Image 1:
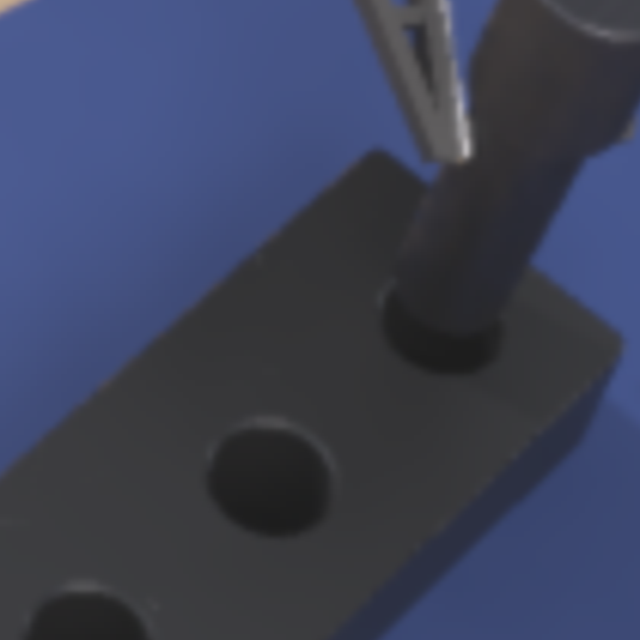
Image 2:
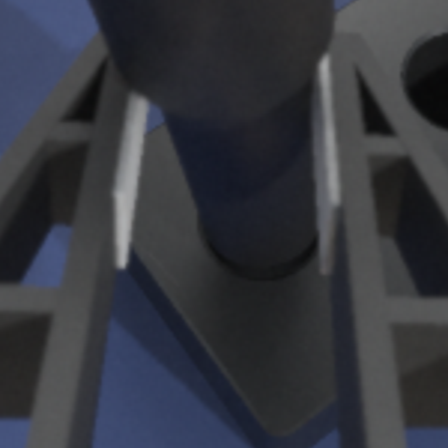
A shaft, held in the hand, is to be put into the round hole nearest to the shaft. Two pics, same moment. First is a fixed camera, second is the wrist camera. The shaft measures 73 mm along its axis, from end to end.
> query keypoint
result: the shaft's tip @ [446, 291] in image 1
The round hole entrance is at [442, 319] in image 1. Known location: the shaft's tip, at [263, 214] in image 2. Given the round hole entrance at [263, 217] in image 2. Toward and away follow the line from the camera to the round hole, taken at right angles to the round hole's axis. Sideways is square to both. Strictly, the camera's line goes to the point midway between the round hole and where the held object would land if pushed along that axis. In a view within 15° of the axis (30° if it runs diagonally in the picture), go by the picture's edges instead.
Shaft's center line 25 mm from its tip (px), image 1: [497, 190]
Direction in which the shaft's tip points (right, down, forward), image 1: [-0.05, 0.61, 0.79]
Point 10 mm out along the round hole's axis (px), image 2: [262, 188]
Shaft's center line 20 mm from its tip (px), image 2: [249, 148]
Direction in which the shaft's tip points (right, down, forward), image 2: [0.03, 0.45, 0.89]
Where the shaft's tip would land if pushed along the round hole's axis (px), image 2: [263, 227]
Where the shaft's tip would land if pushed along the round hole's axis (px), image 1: [439, 310]
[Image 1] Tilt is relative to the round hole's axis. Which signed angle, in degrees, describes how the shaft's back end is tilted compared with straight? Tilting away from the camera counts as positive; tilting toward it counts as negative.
+2°
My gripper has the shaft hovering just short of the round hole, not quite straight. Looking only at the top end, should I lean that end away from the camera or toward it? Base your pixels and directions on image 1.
Toward the camera.
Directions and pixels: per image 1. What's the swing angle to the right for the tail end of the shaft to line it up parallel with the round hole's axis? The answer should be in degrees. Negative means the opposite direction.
-4
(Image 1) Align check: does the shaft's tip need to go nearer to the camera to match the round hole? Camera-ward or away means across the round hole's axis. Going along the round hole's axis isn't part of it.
Yes
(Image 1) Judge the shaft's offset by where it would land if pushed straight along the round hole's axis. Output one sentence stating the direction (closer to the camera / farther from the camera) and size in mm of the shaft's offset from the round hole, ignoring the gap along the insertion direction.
The shaft is 1.2 mm farther from the camera.
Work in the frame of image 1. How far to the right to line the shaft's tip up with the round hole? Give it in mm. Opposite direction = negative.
0.8
